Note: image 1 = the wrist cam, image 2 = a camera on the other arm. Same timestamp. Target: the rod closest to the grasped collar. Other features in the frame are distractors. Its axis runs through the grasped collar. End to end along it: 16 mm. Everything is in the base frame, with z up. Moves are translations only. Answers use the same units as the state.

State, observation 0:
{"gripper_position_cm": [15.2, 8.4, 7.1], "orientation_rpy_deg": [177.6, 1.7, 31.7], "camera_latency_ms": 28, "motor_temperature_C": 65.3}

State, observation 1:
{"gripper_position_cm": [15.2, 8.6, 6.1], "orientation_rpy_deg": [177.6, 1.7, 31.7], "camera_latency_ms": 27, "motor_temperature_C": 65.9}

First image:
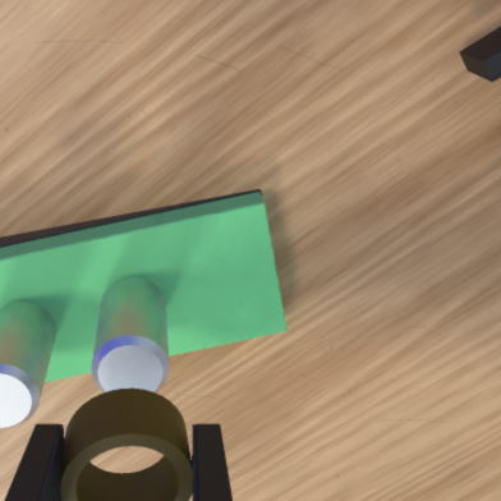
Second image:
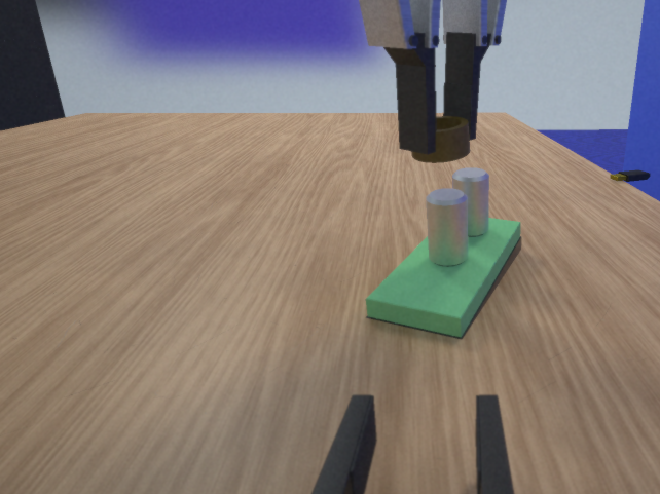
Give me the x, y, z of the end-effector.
[15.2, 8.6, 6.1]
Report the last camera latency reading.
27 ms
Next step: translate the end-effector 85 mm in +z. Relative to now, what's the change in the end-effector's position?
[0.0, 0.0, 8.5]
